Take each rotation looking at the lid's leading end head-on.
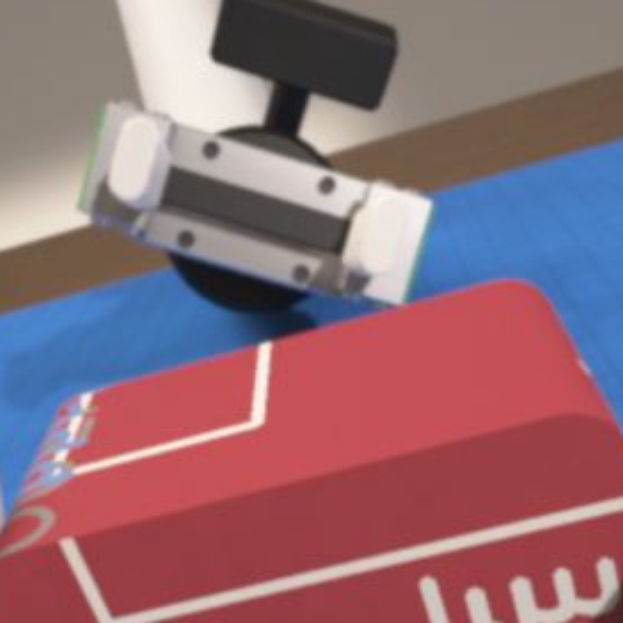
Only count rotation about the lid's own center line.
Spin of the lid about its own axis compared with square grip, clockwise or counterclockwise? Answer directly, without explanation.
Clockwise
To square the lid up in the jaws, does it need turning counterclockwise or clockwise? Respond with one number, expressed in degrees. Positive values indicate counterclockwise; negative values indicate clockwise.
+16
